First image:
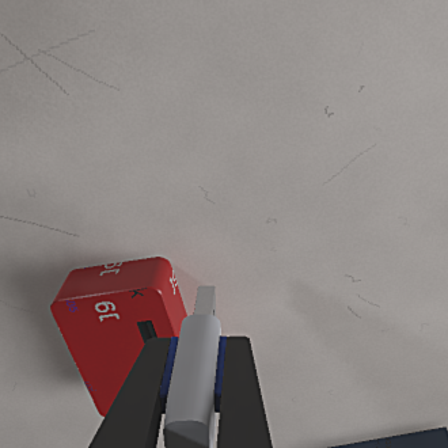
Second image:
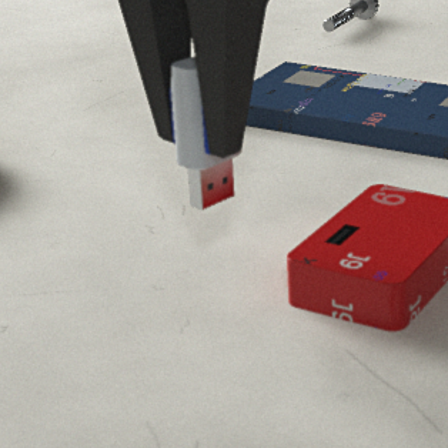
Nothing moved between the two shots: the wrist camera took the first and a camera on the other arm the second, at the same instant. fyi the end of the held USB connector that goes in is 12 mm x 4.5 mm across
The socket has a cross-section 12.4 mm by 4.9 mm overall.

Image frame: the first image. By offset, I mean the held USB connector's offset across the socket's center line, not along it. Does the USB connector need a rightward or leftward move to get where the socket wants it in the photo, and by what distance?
Leftward, 14 mm

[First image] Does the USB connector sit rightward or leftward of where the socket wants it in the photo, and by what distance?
Rightward, 14 mm

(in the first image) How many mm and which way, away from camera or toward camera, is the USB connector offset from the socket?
31 mm toward the camera.

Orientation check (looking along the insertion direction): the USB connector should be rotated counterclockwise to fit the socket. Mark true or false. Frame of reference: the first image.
True

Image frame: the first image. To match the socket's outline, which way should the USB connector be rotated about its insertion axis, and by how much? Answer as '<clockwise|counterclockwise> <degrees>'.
counterclockwise 11

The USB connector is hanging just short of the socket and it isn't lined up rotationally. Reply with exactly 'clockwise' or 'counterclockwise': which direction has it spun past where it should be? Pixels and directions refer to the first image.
clockwise
